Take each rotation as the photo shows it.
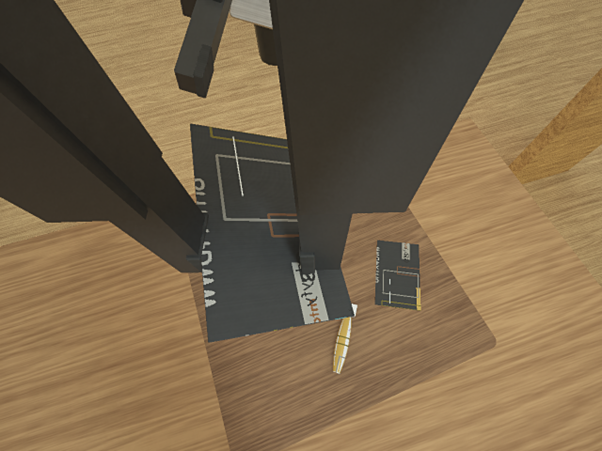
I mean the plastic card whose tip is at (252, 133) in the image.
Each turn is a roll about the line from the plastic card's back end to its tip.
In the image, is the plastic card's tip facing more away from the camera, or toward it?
Away
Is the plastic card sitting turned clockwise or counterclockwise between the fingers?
Clockwise
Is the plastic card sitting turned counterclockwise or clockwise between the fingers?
Clockwise
